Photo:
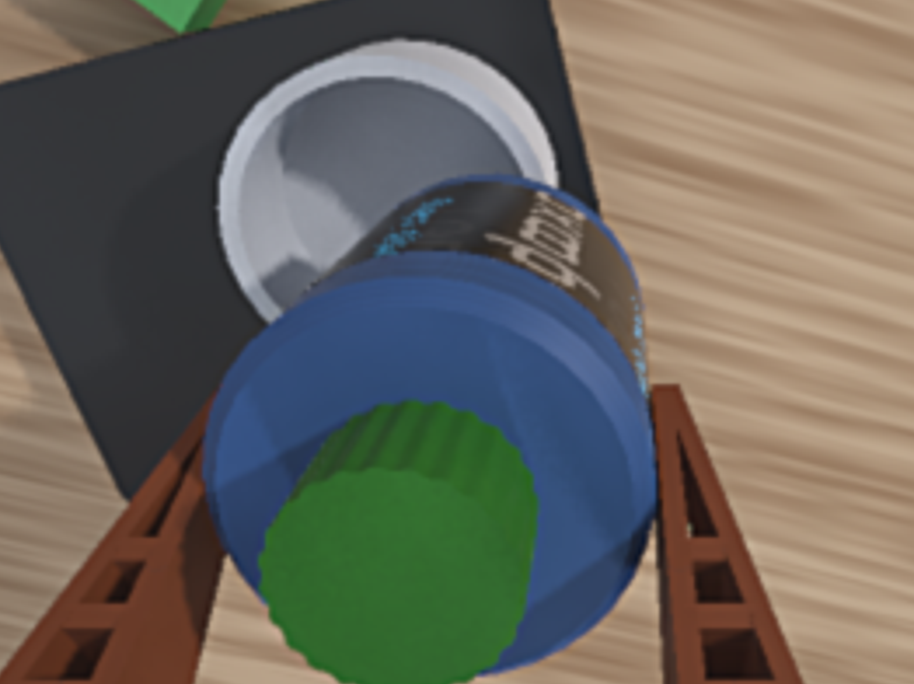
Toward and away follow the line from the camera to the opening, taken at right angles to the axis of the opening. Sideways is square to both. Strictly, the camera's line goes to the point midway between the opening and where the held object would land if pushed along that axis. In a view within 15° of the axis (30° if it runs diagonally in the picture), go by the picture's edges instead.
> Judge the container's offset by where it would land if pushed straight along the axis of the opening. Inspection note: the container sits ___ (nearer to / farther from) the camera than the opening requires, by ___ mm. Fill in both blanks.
Farther from, 4 mm
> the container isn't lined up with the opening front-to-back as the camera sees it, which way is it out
back, away from the camera
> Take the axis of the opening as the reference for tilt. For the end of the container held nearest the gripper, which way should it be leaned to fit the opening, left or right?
right
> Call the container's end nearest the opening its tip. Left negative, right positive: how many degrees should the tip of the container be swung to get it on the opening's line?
-3.5°
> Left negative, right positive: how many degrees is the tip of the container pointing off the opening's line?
3.5°
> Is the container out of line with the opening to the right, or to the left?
right
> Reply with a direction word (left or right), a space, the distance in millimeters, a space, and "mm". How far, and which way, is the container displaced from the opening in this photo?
right 20 mm
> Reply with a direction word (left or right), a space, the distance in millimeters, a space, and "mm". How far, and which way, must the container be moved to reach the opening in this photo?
left 20 mm
